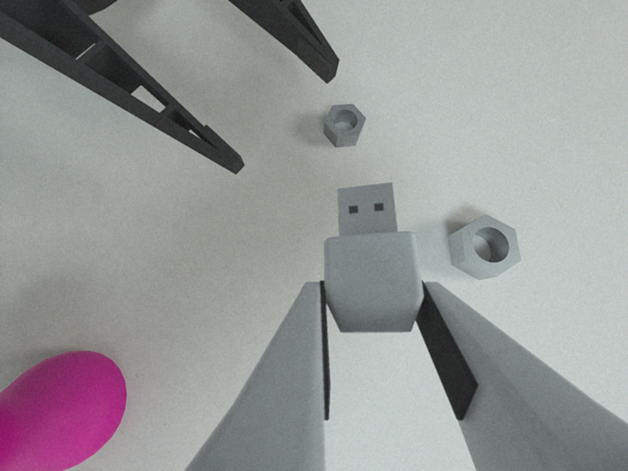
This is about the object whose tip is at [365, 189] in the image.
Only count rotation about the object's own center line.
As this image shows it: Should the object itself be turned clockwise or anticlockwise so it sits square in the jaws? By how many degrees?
clockwise, 13 degrees

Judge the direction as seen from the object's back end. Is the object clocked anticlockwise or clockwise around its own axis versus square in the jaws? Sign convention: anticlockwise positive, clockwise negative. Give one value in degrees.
+13

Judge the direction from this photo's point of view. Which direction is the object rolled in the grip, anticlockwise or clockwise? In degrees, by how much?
anticlockwise, 13 degrees

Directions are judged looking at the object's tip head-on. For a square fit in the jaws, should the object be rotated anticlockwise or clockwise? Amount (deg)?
anticlockwise, 13 degrees
